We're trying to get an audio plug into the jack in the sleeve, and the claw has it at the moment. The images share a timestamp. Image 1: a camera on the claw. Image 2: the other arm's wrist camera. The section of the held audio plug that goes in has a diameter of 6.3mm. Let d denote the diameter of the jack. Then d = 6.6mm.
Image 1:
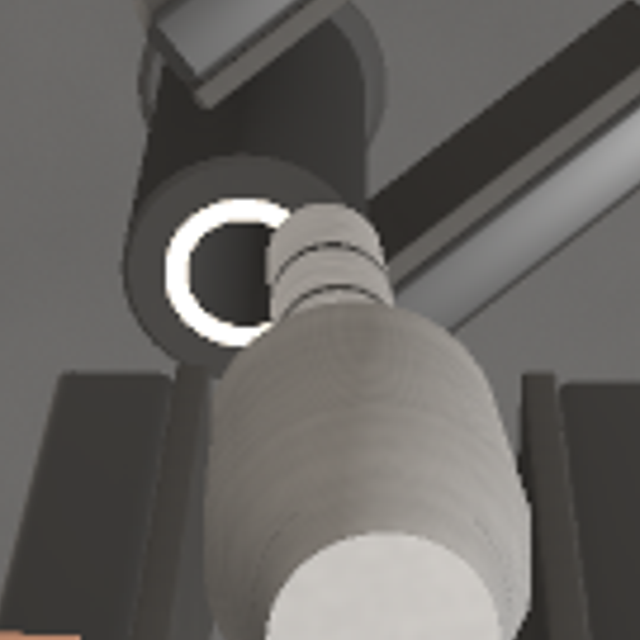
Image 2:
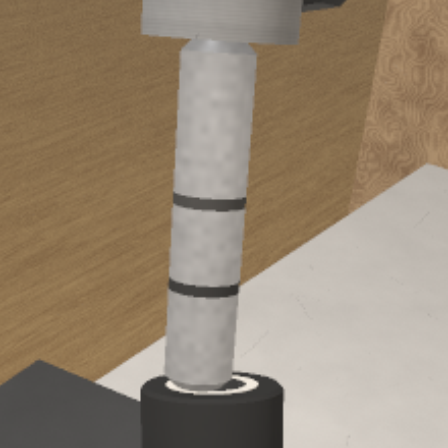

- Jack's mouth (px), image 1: (245, 273)
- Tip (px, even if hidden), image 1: (323, 253)
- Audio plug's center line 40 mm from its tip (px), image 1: (366, 528)
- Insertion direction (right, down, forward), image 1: [-0.01, -0.40, 0.92]
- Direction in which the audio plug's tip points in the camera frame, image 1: [-0.06, -0.28, 0.96]
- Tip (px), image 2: (197, 383)
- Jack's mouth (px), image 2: (212, 384)
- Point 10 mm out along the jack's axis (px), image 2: (212, 281)
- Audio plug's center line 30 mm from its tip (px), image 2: (219, 39)
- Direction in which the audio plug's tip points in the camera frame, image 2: [-0.06, 0.93, 0.37]
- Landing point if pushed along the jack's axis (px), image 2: (197, 394)
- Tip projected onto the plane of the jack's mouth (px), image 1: (324, 246)
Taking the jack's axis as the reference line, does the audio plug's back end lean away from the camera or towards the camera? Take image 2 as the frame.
Towards
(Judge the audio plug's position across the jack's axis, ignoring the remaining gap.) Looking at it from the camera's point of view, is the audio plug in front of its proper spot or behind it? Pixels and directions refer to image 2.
front
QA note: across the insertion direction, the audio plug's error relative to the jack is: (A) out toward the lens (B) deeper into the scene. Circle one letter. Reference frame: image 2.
A
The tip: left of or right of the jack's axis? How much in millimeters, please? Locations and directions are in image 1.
Right, 4.3 mm
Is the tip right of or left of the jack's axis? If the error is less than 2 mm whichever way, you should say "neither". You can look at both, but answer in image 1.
Right
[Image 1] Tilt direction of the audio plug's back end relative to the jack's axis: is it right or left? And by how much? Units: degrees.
Right, 2.4°
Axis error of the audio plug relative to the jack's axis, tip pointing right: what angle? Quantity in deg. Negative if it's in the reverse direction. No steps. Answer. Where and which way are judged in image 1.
-2.4
